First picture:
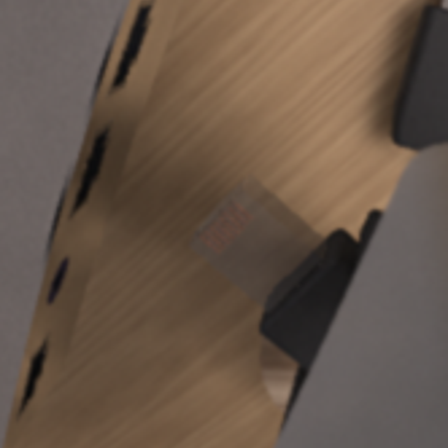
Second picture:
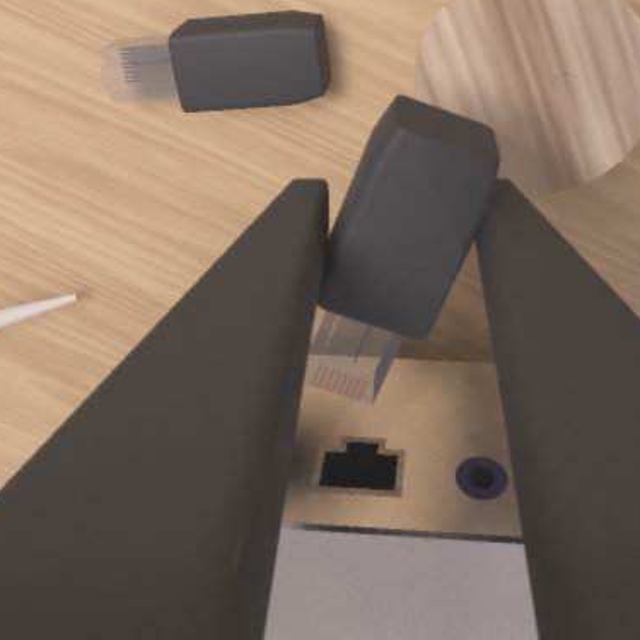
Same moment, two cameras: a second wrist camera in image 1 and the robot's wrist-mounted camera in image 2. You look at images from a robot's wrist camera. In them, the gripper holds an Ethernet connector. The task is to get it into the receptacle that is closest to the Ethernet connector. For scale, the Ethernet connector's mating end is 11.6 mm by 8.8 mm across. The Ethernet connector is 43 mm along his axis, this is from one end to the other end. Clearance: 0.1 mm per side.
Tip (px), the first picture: (218, 208)
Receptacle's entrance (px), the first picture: (90, 169)
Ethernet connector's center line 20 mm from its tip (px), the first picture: (324, 298)
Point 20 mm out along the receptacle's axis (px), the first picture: (218, 220)
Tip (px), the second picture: (336, 377)
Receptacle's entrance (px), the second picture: (359, 470)
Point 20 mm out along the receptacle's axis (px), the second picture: (357, 363)
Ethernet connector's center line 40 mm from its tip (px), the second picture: (436, 148)
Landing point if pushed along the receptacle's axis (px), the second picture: (339, 484)
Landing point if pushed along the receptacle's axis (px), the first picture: (90, 156)

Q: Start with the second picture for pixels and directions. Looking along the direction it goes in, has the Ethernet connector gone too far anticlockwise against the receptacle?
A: Yes

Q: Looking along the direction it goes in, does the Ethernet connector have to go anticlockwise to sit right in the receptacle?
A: No

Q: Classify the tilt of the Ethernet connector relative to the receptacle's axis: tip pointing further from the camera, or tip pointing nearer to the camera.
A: Further

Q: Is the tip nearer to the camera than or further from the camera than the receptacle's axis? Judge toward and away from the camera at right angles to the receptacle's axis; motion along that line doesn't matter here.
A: Nearer

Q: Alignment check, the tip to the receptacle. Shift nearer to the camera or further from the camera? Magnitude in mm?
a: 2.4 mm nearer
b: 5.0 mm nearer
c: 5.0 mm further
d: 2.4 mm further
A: d

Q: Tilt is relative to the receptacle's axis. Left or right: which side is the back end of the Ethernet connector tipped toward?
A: Right

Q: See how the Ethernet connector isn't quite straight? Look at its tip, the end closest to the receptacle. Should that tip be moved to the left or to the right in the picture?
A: Right
